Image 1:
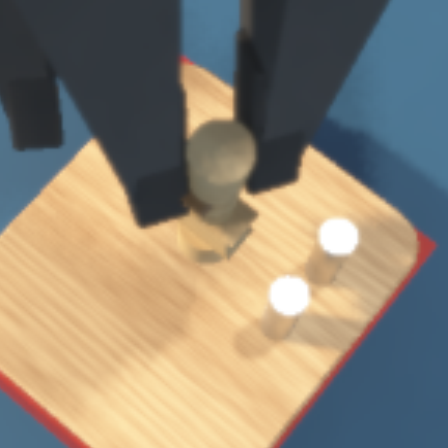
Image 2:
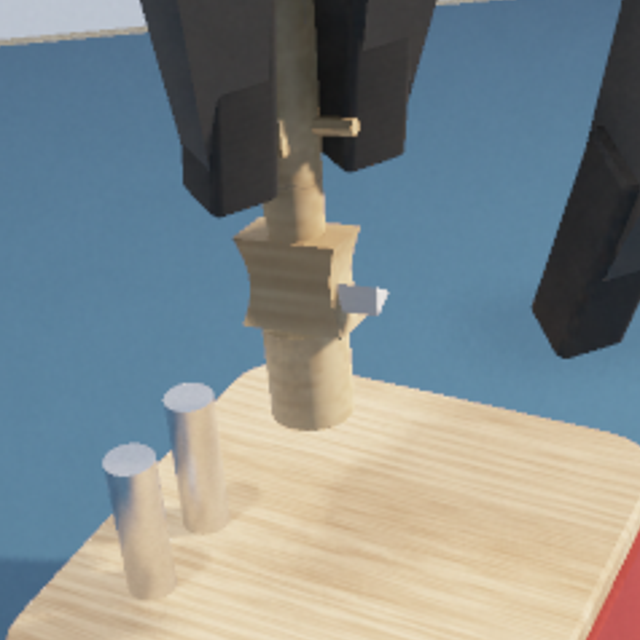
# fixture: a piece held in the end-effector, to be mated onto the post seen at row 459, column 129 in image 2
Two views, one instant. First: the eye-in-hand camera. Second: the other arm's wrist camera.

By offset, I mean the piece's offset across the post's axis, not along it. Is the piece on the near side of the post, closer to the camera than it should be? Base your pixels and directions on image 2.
No

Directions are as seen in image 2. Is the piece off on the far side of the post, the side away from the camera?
Yes

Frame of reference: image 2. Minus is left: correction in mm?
-26.4 mm

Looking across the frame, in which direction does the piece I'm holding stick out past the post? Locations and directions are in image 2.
To the right.

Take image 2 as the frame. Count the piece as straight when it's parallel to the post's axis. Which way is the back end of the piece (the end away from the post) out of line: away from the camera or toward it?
Away from the camera

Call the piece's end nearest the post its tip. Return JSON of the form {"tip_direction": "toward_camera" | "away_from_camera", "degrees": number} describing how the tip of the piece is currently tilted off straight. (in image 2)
{"tip_direction": "toward_camera", "degrees": 7}
